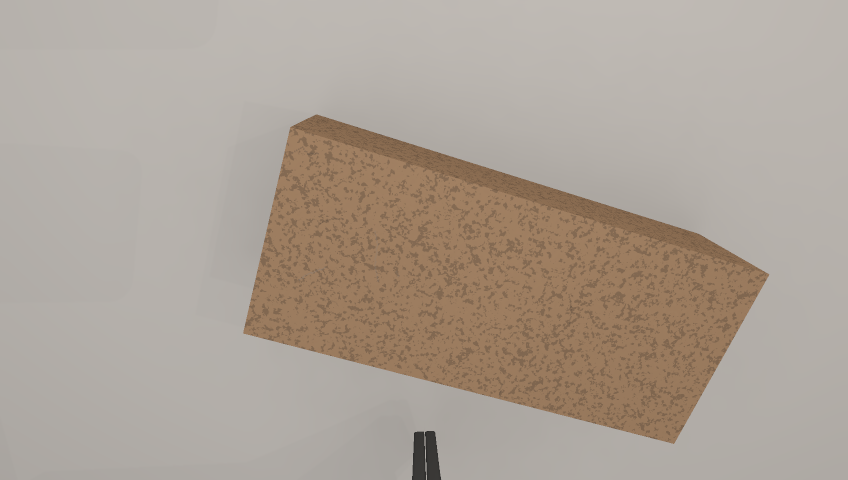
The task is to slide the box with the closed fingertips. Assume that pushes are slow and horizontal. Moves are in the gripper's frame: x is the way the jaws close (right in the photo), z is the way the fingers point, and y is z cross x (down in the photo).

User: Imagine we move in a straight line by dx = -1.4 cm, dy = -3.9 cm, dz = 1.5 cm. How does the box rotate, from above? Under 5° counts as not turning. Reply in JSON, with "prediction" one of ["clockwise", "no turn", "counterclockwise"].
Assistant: {"prediction": "clockwise"}
